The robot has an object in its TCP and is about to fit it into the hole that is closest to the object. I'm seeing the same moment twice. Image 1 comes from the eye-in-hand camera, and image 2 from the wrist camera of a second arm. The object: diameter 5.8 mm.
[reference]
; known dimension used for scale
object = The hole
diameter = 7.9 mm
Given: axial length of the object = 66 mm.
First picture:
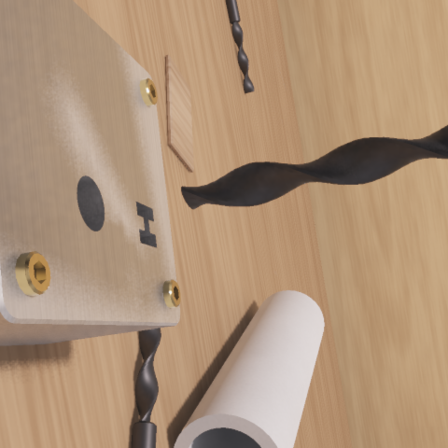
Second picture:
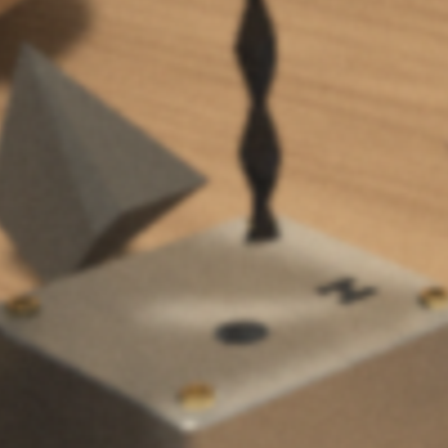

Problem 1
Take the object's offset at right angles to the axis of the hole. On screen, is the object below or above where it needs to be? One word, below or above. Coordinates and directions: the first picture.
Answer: below

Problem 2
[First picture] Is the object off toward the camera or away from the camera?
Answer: away from the camera
